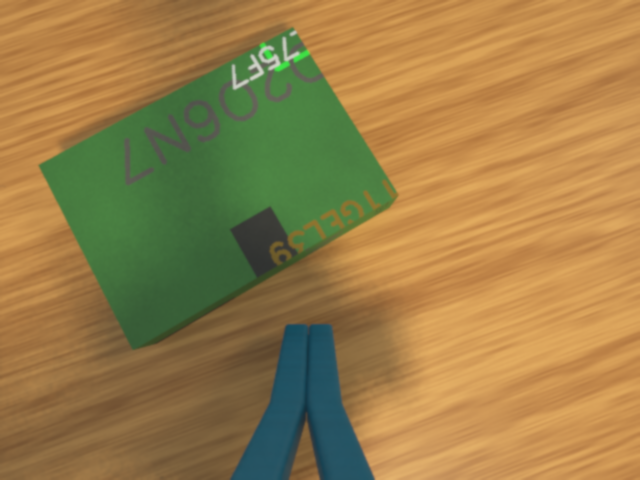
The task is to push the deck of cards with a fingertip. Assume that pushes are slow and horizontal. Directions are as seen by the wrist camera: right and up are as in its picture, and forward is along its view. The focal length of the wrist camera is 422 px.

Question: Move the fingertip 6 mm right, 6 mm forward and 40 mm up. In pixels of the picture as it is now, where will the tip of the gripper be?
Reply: (326, 210)

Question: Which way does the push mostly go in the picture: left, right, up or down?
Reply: up

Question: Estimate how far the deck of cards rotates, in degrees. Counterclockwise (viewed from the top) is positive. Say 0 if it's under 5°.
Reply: 17
